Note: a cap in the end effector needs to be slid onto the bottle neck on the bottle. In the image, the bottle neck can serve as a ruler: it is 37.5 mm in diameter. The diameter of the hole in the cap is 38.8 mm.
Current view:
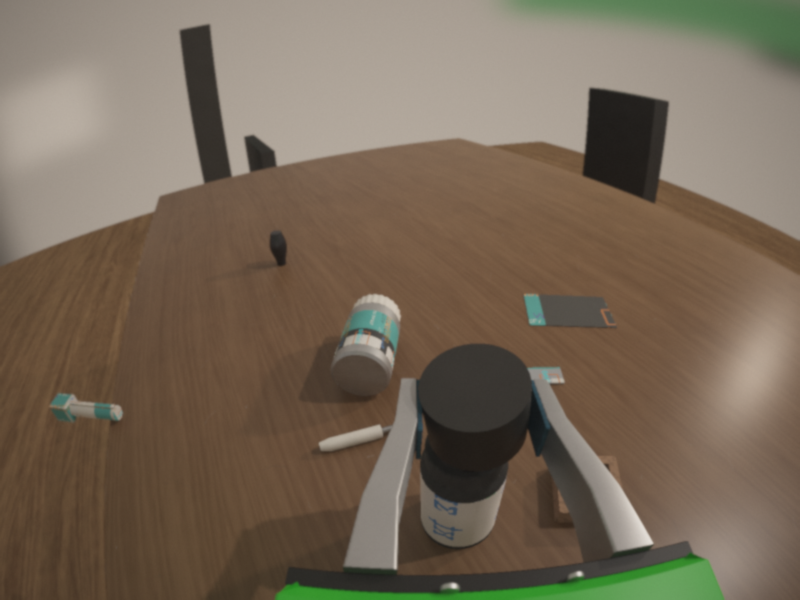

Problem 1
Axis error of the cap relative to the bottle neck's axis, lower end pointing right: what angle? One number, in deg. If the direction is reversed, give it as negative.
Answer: 5.7

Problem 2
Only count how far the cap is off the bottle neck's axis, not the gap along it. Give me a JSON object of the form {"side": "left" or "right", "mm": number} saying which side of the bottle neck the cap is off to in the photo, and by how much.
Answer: {"side": "right", "mm": 4.0}

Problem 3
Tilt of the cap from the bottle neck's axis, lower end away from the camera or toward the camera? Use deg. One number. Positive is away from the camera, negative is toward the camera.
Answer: 7.8
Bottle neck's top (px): [466, 444]
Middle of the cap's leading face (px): [477, 427]
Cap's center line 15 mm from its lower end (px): [476, 407]
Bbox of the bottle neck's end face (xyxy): [426, 414, 506, 477]
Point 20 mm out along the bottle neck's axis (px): [469, 414]
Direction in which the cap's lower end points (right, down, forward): [0.17, 0.76, 0.62]
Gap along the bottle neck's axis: 12.1 mm
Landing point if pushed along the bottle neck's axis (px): [475, 444]
